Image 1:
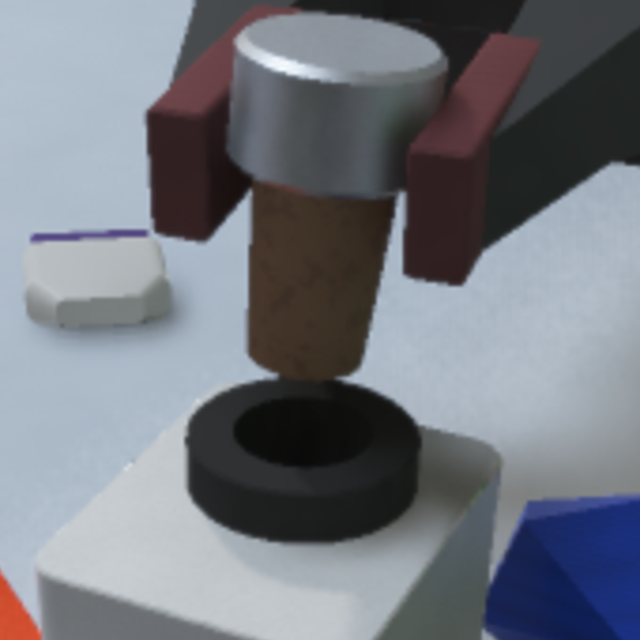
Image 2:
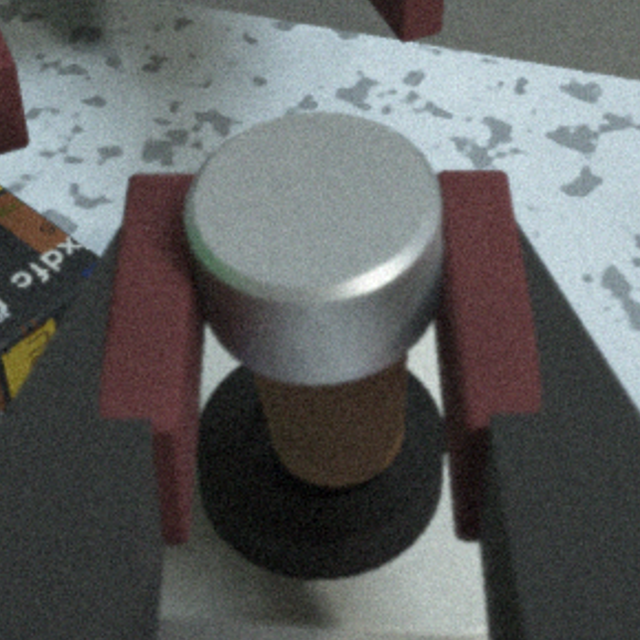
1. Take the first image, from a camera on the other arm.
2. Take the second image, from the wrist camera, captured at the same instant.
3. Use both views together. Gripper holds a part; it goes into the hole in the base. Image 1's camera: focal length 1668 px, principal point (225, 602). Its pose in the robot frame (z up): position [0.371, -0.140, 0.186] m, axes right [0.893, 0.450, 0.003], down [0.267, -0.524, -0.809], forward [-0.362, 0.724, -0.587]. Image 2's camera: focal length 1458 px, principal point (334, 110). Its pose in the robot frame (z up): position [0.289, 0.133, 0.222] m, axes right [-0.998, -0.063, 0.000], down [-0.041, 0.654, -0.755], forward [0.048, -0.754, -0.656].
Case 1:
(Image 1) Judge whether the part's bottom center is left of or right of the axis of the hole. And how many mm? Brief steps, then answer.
Bottom at (304, 354), hole at (303, 431)
Gap along the axis ≈ 8.0 mm
Pushed straight in, it lands at (302, 409)
Its miss has a component of 1.2 px left
Scale that way ≈ 7.86 px/mm
Offset = 1.2 / 7.86 = 0.2 mm
Final answer: left, 0.2 mm
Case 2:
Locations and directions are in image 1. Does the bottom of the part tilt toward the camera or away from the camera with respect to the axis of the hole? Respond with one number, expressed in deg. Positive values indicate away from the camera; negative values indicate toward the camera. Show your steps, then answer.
If it were straight, the part would be seen about 63° from end-on
It's seen about 64° from end-on
Its back end leans 64 - 63 = 1° away from the camera, so its bottom points toward the camera
Final answer: -1
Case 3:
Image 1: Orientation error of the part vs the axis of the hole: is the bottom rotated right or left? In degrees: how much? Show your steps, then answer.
Bottom at (304, 354)
30 mm back along its center line: (333, 119)
If it were straight, that would be at (312, 120)
The difference has a component of 20.8 px right
At about 8.66 px/mm, that's 20.8 / 8.66 = 2.4 mm
Its back end leans asin(2.4 / 30) = 5° that way, so its bottom points left
Final answer: left, 5°
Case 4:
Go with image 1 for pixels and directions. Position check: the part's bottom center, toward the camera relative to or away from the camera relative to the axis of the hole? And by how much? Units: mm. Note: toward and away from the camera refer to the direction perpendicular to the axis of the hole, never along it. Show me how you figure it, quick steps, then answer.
Image 1: bottom at (304, 354), hole at (303, 431)
Image 2: bottom at (337, 428), hole at (320, 434)
Let g be the gap along the axis, d the offset away from image 1's camera, and s the offset to the right in image 1
s ≈ -0.2 mm
In image 1 it looks 9.6 mm out along the axis: 0.87 g + 0.5 d = 9.6
In image 2 it looks 0.6 mm out along the axis: 0.59 g - 0.76 d - 0.26 s = 0.6
Solving: g = 7.9 mm, d = 5.4 mm
Final answer: away, 5.4 mm
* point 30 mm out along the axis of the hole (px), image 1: (311, 205)
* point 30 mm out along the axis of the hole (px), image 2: (318, 260)
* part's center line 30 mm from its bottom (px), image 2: (318, 255)
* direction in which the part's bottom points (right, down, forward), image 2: [0.06, 0.71, 0.70]
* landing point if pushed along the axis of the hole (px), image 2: (337, 470)
